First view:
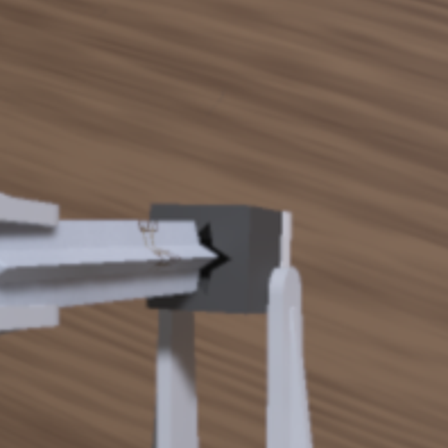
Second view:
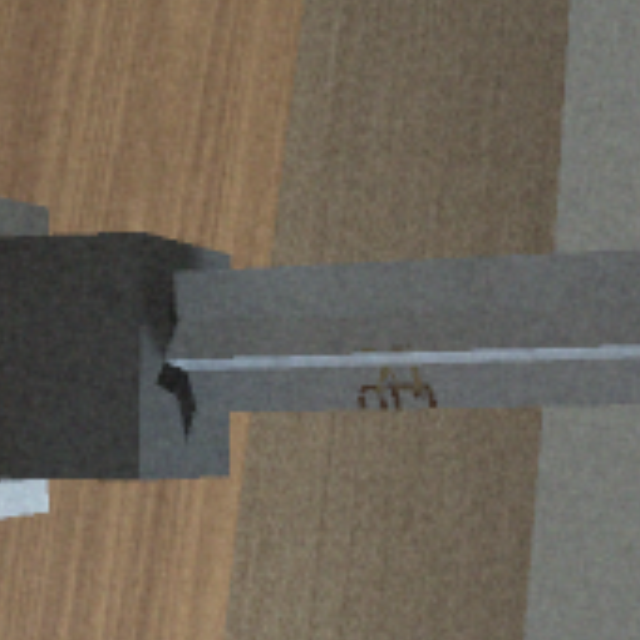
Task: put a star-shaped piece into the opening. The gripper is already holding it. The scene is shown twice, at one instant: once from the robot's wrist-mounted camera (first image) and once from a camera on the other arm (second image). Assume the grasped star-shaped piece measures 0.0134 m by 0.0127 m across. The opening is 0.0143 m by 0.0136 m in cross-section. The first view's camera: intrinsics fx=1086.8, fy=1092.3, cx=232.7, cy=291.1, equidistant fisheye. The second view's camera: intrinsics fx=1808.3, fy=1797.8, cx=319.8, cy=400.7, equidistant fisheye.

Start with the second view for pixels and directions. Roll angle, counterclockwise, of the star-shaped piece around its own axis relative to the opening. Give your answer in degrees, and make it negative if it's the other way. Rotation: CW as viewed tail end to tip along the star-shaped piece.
3
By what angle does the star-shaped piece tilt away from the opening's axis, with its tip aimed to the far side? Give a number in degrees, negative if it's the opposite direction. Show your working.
Tip at [193, 336]
30 mm back along its center line: [513, 324]
If it were straight, that would be at [517, 332]
The difference has a component of 3.6 px to the near side
At about 2.58 px/mm, that's 3.6 / 2.58 = 1.4 mm
Its tail end leans asin(1.4 / 30) = 3° that way, so its tip points to the far side
Answer: 3
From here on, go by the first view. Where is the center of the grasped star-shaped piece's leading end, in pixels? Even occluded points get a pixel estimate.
[185, 256]
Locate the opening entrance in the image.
[197, 257]
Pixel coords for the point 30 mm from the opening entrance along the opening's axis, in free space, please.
[124, 253]
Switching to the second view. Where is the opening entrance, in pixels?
[188, 360]
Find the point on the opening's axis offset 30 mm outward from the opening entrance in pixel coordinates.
[511, 358]
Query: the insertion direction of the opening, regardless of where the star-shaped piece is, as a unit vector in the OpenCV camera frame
[-0.95, 0.00, 0.32]
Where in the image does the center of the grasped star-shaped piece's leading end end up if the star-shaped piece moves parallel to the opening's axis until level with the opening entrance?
[188, 336]
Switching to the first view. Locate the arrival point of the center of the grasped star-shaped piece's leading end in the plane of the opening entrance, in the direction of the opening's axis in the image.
[186, 256]
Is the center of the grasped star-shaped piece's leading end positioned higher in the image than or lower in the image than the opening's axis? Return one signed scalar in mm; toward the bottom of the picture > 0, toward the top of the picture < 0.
-0.1
